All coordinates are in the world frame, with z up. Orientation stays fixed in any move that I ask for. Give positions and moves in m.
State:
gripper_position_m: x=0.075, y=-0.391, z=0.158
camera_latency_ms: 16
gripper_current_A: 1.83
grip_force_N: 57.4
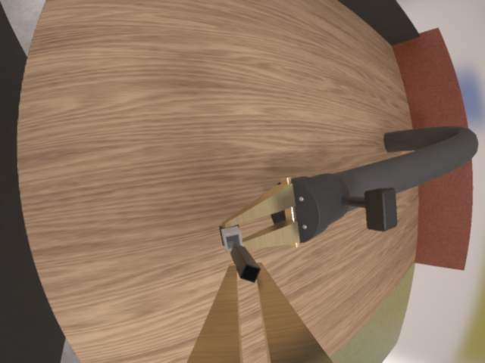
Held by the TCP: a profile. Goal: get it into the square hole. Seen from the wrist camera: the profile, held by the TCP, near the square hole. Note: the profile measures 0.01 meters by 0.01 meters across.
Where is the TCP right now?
x=0.075, y=-0.391, z=0.158
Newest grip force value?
57.4 N
